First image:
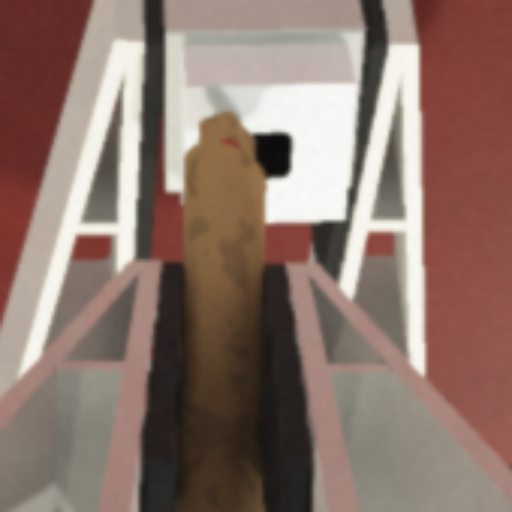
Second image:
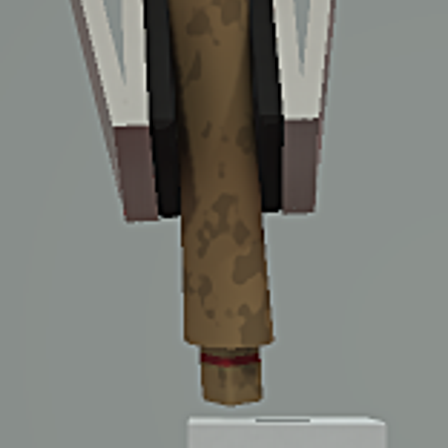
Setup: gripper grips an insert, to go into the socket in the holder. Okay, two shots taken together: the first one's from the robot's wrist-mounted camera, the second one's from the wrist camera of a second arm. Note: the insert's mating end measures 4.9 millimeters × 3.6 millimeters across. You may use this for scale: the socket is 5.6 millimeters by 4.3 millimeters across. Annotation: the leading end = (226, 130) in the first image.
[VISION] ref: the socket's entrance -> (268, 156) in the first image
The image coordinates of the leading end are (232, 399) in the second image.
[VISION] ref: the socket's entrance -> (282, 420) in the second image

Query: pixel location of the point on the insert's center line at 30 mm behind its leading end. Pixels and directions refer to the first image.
(221, 419)
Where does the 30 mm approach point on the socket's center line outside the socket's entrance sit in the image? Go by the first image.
(298, 399)
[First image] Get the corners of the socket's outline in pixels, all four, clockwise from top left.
(245, 133), (292, 132), (289, 178), (244, 179)
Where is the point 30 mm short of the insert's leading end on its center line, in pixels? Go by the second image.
(210, 43)
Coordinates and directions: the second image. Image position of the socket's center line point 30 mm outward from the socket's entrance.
(285, 60)
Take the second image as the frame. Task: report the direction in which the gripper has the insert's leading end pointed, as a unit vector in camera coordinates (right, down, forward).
[0.04, 0.99, 0.17]
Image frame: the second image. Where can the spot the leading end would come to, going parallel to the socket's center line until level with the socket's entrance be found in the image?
(232, 418)
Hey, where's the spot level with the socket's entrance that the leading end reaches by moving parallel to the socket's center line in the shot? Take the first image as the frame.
(225, 119)
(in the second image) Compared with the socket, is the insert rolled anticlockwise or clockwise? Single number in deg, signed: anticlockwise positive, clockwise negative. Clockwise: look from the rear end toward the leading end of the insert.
30
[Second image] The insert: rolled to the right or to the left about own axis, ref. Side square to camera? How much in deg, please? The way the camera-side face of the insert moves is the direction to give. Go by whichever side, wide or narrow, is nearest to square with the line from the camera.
right, 30 degrees
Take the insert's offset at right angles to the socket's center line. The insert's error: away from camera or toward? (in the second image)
Away from the camera.
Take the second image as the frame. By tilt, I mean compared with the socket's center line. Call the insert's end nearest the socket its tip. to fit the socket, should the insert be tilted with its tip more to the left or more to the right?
left
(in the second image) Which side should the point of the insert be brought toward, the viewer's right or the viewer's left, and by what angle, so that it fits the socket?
The viewer's left, 4°
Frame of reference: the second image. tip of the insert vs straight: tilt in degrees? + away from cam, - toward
+10°
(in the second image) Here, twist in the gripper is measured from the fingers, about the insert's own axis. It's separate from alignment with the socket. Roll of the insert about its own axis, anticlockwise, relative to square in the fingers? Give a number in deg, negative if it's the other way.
30
